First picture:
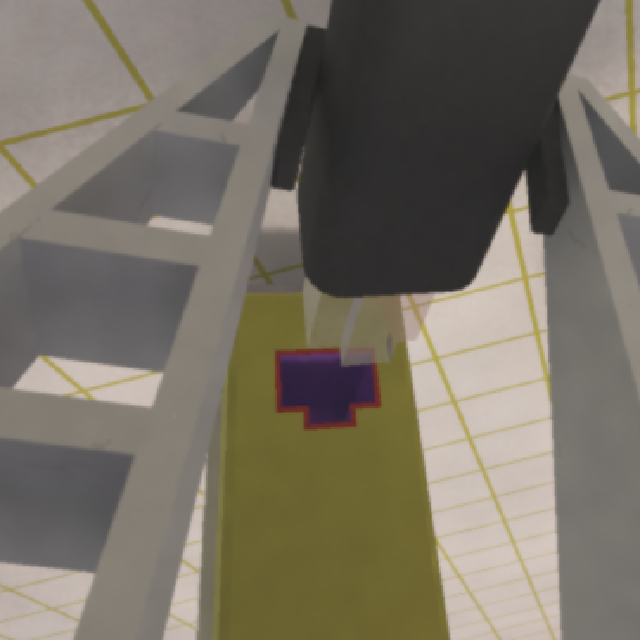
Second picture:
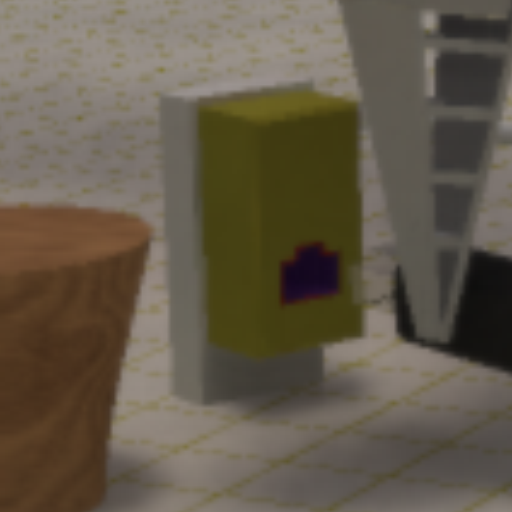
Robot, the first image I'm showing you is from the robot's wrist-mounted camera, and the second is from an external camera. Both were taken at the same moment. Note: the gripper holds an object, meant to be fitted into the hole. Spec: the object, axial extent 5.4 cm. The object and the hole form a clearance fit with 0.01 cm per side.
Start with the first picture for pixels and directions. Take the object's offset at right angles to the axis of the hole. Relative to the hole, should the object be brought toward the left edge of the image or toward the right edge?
It should be brought toward the left edge.

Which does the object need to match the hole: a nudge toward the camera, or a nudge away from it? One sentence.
It needs a nudge away from the camera.

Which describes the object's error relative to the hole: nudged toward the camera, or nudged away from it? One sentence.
It's nudged toward the camera.

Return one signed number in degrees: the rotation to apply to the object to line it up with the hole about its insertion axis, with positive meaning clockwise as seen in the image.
2

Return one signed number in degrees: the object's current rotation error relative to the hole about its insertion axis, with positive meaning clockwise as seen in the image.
-2
